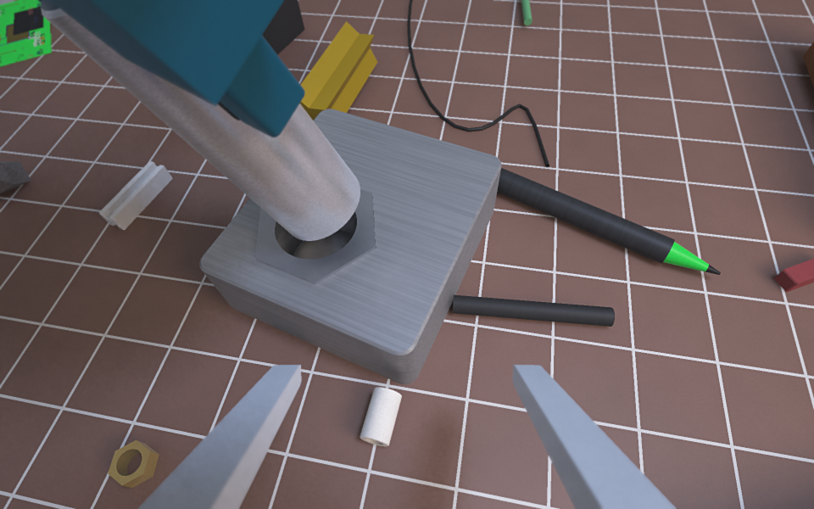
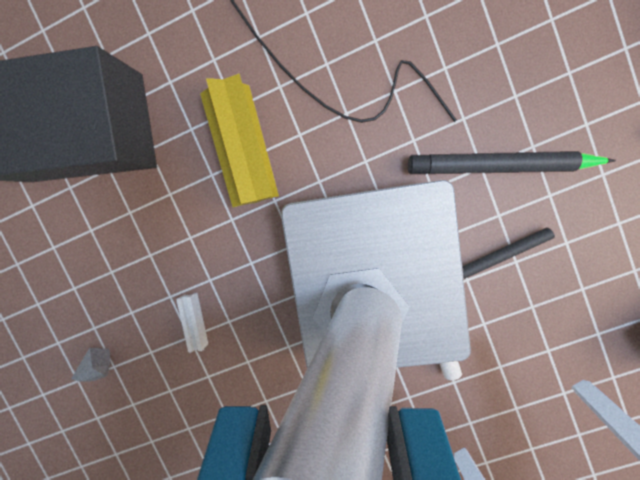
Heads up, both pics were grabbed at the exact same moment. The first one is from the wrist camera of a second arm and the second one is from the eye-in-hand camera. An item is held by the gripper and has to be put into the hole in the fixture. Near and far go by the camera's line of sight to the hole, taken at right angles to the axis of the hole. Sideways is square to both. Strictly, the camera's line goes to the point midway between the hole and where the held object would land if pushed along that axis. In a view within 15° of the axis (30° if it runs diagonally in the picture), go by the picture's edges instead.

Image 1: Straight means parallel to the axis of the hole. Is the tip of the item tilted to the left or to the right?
The tip is tilted to the right.

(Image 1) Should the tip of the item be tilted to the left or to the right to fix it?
The tip should be tilted to the left.

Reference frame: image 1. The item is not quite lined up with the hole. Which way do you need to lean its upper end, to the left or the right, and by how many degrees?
To the right, 19°

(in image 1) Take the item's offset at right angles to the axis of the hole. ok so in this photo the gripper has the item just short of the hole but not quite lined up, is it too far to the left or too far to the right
too far to the right

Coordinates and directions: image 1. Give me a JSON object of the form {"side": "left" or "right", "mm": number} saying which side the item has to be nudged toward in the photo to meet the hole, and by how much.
{"side": "left", "mm": 4.6}

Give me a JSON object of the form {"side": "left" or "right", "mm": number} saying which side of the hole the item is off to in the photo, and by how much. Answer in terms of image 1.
{"side": "right", "mm": 4.6}
